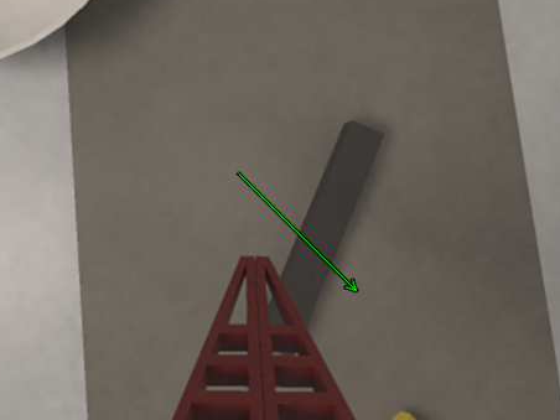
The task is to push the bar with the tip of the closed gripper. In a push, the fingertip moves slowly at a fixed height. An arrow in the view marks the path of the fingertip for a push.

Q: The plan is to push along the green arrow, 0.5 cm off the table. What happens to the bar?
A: It slides, and turns counterclockwise by about 40° (seen from above).
